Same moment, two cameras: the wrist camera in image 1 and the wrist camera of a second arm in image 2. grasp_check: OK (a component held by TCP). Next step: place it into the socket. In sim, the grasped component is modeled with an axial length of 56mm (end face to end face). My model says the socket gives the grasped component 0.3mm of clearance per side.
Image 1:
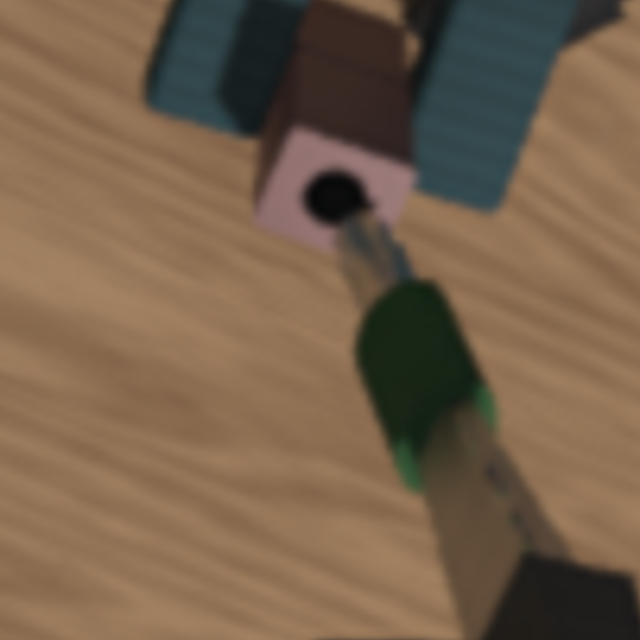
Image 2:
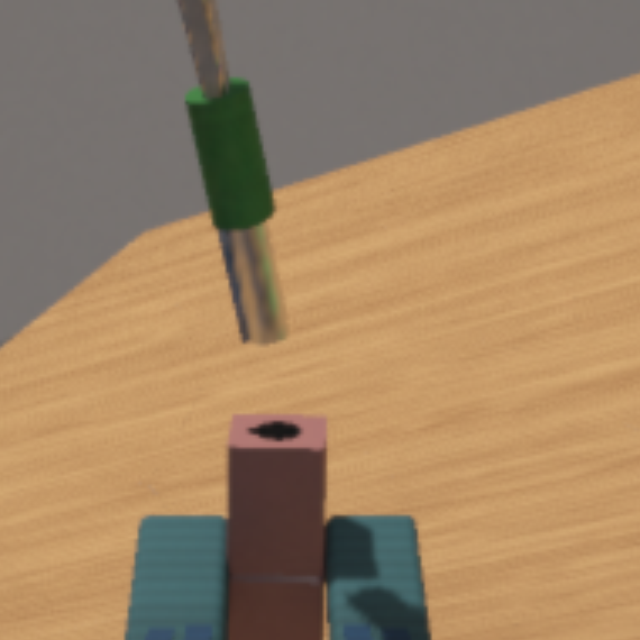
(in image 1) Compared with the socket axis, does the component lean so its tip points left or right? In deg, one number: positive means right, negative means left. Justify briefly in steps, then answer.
Tip at [361, 238]
30 mm back along its center line: [478, 510]
If it were straight, that would be at [367, 500]
The difference has a component of 110.7 px right
At about 18.52 px/mm, that's 110.7 / 18.52 = 6.0 mm
Its rear end leans asin(6.0 / 30) = 12° that way, so its tip points left
So: -12
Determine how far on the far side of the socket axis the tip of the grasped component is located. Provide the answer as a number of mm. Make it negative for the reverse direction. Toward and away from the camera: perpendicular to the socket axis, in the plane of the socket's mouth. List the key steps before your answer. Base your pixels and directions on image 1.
Image 1: tip at [361, 238], socket at [334, 197]
Image 2: tip at [270, 336], socket at [278, 430]
Let g be the gap along the axis, d the offset away from image 1's camera, and s the offset to the right in image 1
s ≈ 1.7 mm
In image 1 it looks 2.5 mm out along the axis: 0.46 g + 0.89 d - 0.01 s = 2.5
In image 2 it looks 8.2 mm out along the axis: 0.92 g + 0.37 d - 0.14 s = 8.2
Solving: g = 10.1 mm, d = -2.4 mm
So: -2.4
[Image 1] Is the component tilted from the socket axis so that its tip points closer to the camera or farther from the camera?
closer
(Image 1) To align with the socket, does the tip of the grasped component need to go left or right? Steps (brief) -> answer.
Tip at [361, 238], socket at [334, 197]
Gap along the axis ≈ 10.2 mm
Pushed straight in, it lands at [359, 165]
Its miss has a component of 25.4 px right
Scale that way ≈ 15.3 px/mm
Offset = 25.4 / 15.3 = 1.7 mm
So: left
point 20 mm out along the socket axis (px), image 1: [336, 351]
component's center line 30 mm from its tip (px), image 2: [199, 8]
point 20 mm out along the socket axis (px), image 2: [279, 220]
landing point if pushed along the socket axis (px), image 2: [269, 443]
